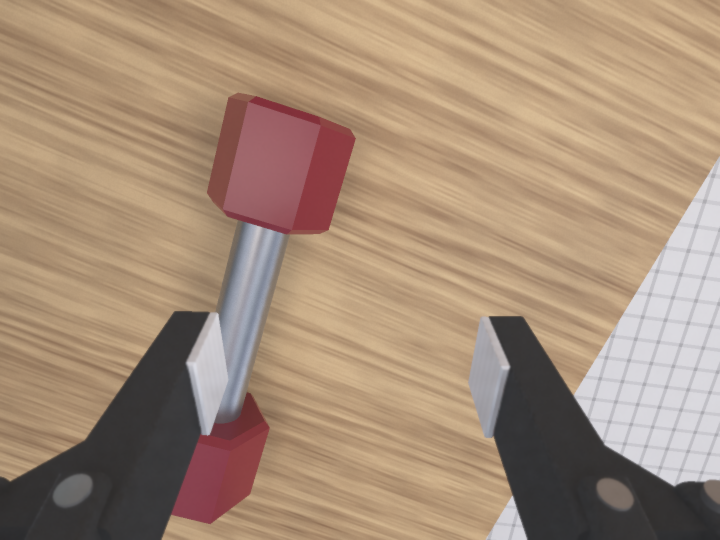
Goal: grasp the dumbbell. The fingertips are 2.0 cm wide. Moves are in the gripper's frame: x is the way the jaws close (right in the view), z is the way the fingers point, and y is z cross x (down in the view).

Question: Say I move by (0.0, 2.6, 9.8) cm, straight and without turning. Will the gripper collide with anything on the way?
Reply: Yes

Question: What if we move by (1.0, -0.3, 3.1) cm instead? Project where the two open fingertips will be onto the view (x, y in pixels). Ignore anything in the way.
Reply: (284, 269) and (486, 272)

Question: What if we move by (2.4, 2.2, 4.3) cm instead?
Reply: (334, 317) and (506, 319)

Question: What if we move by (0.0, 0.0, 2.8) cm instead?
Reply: (248, 284) and (452, 288)

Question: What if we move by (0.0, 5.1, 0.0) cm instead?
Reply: (245, 486) and (447, 487)
